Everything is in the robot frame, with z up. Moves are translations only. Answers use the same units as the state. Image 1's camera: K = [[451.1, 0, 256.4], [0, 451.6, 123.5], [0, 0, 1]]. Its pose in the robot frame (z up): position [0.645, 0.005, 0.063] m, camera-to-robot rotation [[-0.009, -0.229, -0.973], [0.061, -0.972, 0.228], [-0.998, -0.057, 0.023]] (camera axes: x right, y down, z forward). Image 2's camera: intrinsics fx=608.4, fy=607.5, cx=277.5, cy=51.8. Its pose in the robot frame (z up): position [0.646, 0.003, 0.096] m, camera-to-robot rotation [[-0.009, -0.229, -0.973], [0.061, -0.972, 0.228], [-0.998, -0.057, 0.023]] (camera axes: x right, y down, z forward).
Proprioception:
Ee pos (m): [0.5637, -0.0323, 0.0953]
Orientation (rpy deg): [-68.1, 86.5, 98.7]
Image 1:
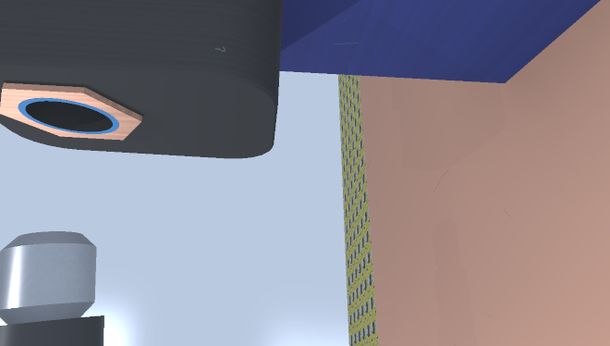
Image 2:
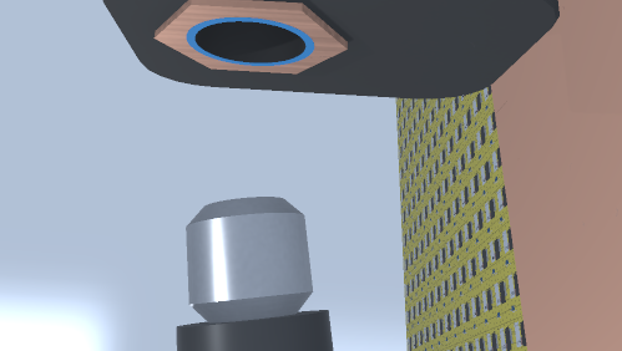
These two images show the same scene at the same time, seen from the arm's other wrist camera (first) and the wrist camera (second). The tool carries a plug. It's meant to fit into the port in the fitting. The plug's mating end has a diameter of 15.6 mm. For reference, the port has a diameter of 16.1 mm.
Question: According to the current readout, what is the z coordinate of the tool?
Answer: 0.0953
